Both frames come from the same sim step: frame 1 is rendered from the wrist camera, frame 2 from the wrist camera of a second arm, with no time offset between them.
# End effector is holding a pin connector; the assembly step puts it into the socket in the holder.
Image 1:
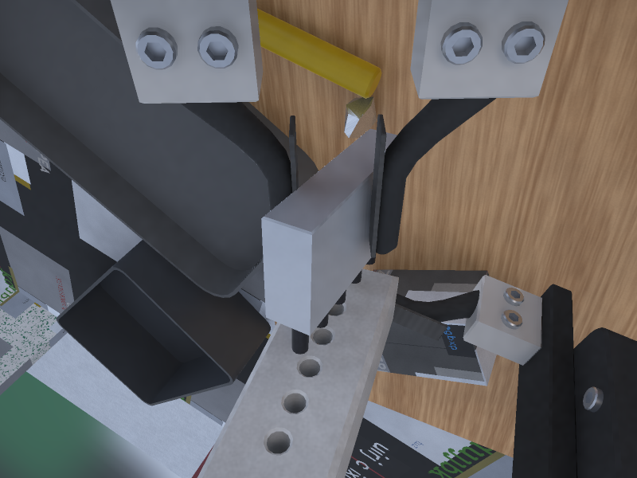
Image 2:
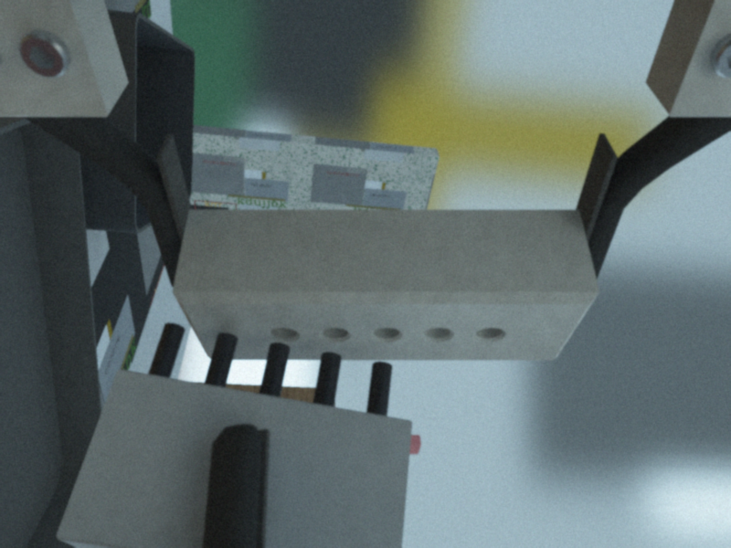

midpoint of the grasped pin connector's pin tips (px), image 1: (338, 299)
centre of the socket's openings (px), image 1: (309, 366)
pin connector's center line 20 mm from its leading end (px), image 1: (342, 221)
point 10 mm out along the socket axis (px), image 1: (308, 334)
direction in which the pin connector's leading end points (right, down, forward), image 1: [-0.02, 0.82, 0.57]
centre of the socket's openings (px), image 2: (386, 335)
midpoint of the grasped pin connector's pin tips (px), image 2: (280, 346)
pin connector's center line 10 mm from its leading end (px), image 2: (266, 409)
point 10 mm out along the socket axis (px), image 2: (387, 396)
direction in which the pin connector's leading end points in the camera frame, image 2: [0.12, -0.84, 0.52]
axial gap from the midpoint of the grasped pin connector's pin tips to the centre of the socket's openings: 2.3 mm
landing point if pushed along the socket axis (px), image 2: (281, 333)
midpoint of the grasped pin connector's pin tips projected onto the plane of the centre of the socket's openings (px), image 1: (337, 306)
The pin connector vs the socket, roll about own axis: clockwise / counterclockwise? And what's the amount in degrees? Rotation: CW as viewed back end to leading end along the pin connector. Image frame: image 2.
10 degrees clockwise
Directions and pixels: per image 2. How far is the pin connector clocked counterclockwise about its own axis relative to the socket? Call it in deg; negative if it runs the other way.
-10
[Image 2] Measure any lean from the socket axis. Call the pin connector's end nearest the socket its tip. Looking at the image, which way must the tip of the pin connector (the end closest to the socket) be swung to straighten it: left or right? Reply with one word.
left
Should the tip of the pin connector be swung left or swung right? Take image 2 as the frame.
It should be swung left.
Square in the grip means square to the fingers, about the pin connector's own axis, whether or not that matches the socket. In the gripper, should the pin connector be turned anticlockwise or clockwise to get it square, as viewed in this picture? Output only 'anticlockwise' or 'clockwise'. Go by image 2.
anticlockwise
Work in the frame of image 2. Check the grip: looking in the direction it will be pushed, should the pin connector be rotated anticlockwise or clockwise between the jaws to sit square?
It should be rotated anticlockwise between the jaws.
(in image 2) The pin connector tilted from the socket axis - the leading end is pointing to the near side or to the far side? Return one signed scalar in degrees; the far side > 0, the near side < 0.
-1
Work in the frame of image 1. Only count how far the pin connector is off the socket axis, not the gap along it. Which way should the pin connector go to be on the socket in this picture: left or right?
left
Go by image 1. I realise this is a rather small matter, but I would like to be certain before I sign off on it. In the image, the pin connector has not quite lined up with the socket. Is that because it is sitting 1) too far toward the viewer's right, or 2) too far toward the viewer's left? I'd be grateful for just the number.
1
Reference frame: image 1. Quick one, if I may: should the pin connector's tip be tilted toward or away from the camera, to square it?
Away
